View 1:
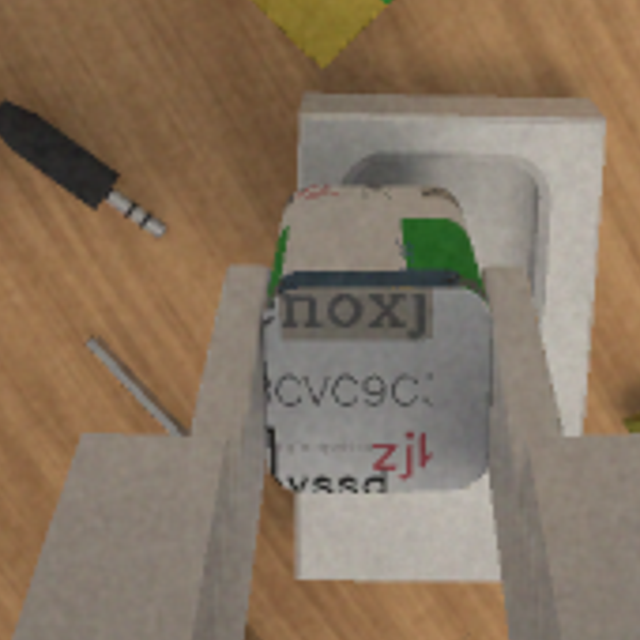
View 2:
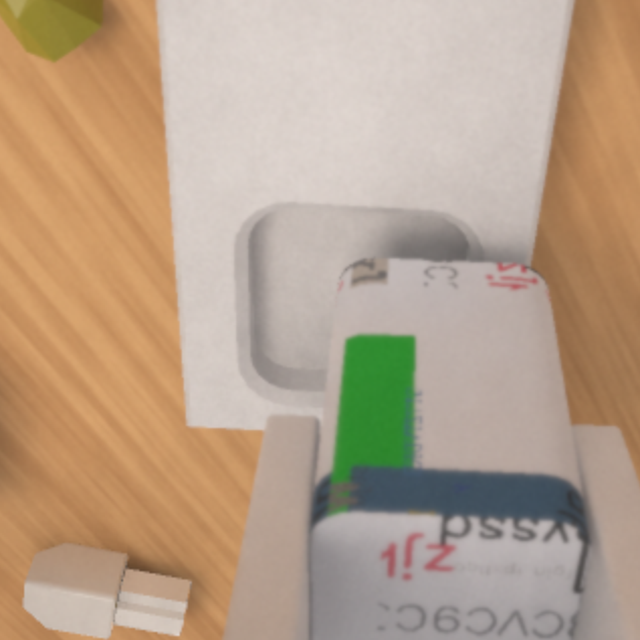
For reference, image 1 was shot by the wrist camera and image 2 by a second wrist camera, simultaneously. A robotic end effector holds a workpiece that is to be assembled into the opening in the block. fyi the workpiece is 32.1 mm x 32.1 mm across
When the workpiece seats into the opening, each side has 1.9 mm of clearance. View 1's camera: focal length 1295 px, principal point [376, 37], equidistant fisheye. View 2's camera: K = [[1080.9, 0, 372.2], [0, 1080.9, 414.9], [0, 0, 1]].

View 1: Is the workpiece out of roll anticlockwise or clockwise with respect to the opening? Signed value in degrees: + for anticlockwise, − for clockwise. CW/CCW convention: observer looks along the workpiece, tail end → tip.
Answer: 1
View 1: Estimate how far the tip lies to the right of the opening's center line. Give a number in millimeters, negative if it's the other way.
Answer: -13.3
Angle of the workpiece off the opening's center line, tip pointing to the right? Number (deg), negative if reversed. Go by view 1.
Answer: -1
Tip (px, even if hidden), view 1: [372, 271]
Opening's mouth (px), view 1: [443, 255]
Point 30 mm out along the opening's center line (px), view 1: [452, 311]
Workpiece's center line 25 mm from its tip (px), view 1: [374, 319]
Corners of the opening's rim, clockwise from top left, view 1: [349, 161], [542, 164], [532, 343], [346, 341]
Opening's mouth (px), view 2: [356, 314]
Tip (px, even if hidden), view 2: [438, 347]
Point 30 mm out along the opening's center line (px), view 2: [348, 429]
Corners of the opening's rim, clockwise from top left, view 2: [245, 211], [476, 224], [453, 406], [249, 394]
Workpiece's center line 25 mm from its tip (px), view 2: [440, 449]
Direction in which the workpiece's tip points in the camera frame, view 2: [0.04, -0.63, 0.78]
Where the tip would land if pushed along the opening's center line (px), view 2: [436, 317]
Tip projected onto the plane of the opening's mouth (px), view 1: [372, 256]
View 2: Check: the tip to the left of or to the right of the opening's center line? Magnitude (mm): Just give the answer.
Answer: 13.3 mm right
